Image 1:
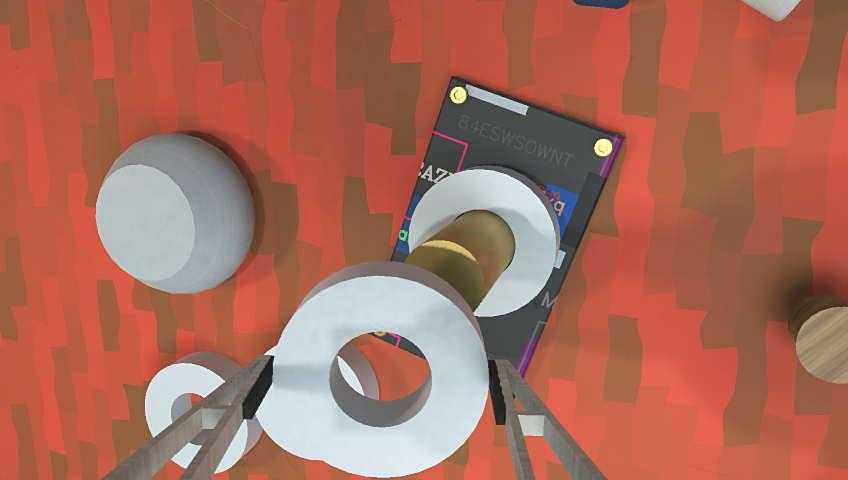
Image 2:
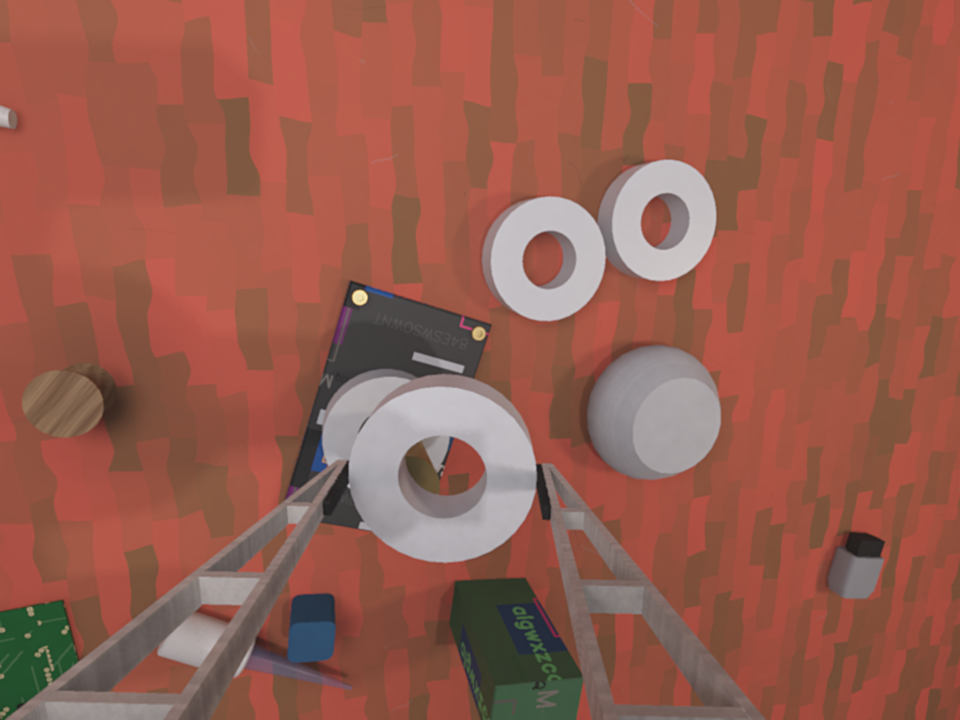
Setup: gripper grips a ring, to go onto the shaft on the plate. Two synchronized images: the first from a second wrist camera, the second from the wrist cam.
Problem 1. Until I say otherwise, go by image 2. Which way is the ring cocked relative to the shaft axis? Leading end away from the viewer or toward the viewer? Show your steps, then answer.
Leading end at (446, 457)
10 mm back along its center line: (443, 470)
If it were straight, that would be at (453, 470)
The difference has a component of 3.0 px toward the viewer
At about 3.07 px/mm, that's 3.0 / 3.07 = 1.0 mm
Its rear end leans asin(1.0 / 10) = 6° that way, so its leading end points away from the viewer
Answer: Away

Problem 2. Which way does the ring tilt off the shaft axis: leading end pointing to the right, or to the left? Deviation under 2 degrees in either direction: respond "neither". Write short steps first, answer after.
Leading end at (446, 457)
10 mm back along its center line: (443, 470)
If it were straight, that would be at (453, 470)
The difference has a component of 8.8 px to the left
At about 3.41 px/mm, that's 8.8 / 3.41 = 2.6 mm
Its rear end leans asin(2.6 / 10) = 15° that way, so its leading end points to the right
Answer: Right

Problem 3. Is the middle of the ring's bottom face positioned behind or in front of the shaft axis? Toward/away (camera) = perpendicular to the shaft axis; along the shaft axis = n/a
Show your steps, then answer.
Image 2: leading end at (446, 457), shaft at (404, 490)
Image 1: leading end at (384, 357), shaft at (441, 282)
Let g be the gap along the axis, d the offset away from image 2's camera, and s the offset to the right in image 2
s ≈ 16.4 mm
In image 2 it looks -5.0 mm out along the axis: 0.44 g + 0.89 d - 0.08 s = -5.0
In image 1 it looks 25.1 mm out along the axis: 0.37 g - 0.43 d + 0.82 s = 25.1
Solving: g = 16.9 mm, d = -12.5 mm
Answer: In front
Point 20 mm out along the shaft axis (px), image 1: (421, 303)
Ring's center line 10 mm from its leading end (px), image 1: (382, 372)
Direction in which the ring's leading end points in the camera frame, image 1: [0.01, -0.22, 0.98]
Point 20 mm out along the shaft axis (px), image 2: (413, 517)
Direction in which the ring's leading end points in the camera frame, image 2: [0.01, -0.22, 0.98]
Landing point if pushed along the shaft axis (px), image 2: (436, 439)
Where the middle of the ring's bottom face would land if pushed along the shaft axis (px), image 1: (404, 335)
